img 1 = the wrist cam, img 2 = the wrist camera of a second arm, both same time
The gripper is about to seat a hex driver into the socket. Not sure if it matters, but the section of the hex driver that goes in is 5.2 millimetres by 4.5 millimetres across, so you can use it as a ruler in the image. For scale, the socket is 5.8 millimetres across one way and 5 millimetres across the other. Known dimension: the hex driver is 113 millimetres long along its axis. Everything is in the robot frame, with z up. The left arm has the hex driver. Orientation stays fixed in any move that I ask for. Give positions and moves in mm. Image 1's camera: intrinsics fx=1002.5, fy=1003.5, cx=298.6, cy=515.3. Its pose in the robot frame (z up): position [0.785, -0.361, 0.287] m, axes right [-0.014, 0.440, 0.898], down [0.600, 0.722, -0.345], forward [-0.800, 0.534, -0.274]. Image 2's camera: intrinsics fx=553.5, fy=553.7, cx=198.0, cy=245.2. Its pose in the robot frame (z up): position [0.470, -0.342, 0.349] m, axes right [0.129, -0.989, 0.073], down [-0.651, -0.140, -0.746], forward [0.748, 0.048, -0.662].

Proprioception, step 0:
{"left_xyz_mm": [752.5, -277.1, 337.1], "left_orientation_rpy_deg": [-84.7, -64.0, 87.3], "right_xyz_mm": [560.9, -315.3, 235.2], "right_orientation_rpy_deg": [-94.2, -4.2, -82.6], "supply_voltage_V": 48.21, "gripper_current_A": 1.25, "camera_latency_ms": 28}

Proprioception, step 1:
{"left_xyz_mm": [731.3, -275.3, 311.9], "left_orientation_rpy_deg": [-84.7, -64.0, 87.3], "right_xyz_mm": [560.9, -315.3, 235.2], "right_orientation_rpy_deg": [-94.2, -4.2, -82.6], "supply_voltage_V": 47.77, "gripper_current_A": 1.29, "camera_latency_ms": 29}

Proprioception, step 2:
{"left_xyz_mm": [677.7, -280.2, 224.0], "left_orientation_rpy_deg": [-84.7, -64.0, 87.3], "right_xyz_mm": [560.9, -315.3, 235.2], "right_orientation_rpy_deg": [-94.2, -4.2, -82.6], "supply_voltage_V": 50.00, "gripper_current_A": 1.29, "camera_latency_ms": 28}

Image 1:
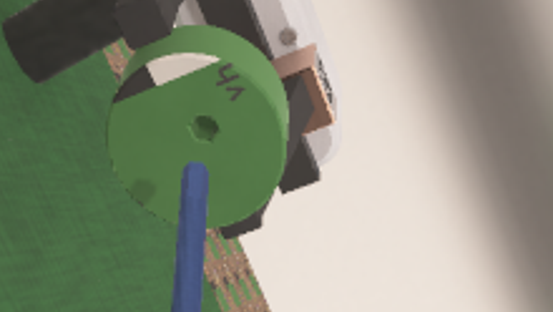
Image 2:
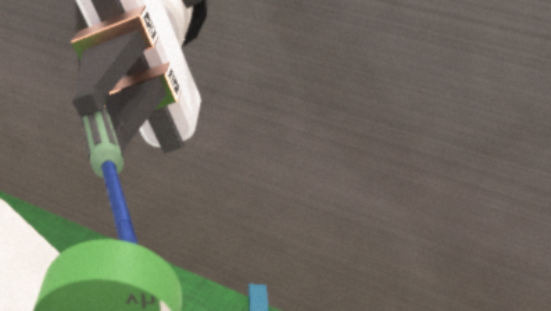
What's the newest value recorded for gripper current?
1.29 A
